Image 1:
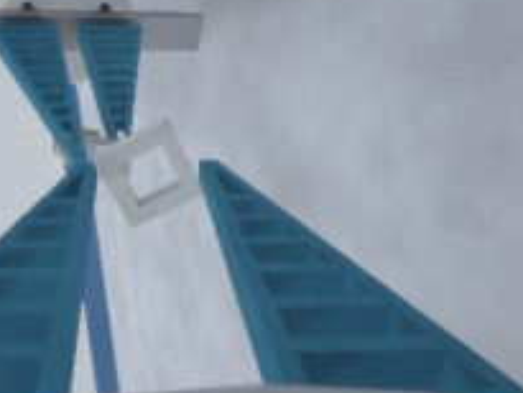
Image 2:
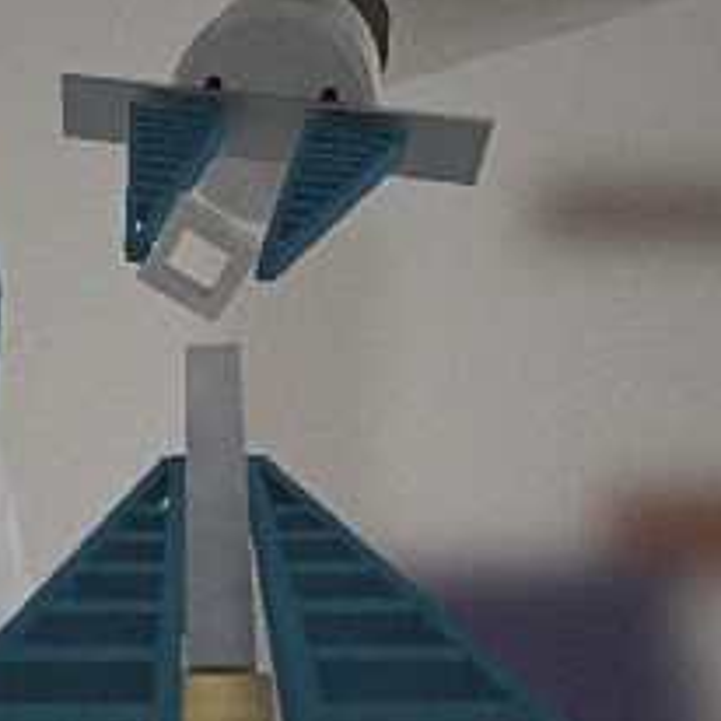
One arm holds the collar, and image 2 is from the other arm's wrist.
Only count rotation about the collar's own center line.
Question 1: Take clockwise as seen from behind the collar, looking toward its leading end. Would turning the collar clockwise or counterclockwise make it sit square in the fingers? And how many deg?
26° clockwise
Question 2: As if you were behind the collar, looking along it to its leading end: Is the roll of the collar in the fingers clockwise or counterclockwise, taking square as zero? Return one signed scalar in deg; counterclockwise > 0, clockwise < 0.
26
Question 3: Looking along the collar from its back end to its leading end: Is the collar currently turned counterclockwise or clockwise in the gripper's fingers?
counterclockwise
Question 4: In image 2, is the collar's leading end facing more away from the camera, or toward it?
toward
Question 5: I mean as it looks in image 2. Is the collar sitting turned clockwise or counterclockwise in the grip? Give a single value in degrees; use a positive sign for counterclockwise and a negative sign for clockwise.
-26
